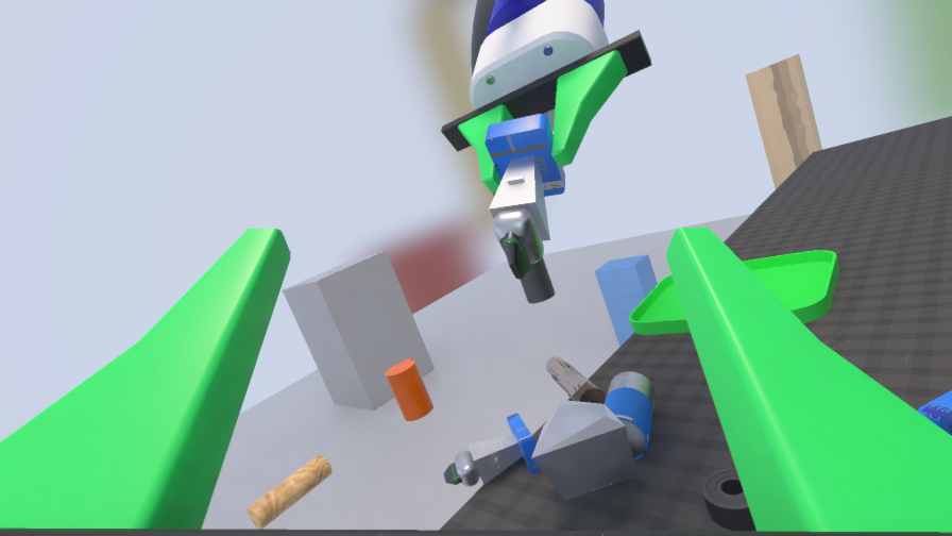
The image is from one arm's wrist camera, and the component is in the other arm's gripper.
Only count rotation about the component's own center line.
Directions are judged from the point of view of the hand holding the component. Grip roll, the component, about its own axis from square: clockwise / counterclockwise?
Counterclockwise
